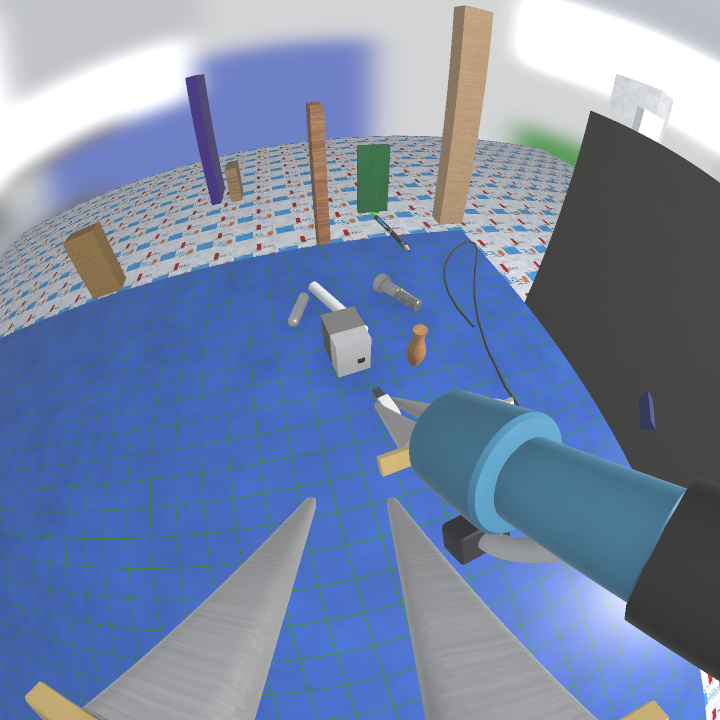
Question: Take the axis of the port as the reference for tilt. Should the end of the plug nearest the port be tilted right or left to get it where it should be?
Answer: right
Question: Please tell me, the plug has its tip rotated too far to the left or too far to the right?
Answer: Too far to the left.
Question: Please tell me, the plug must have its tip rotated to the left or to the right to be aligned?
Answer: To the right.
